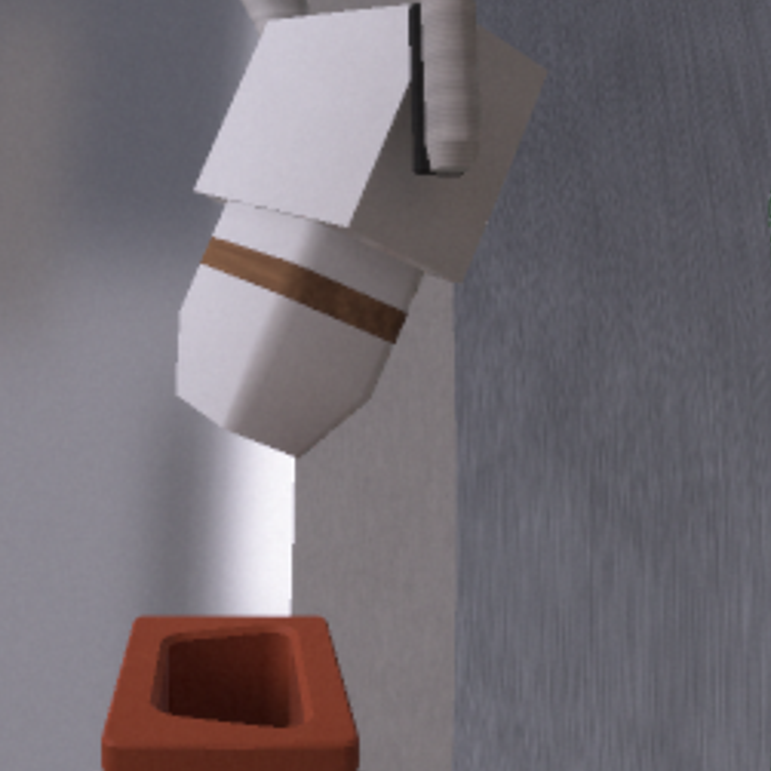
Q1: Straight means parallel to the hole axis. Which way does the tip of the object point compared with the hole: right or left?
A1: Left
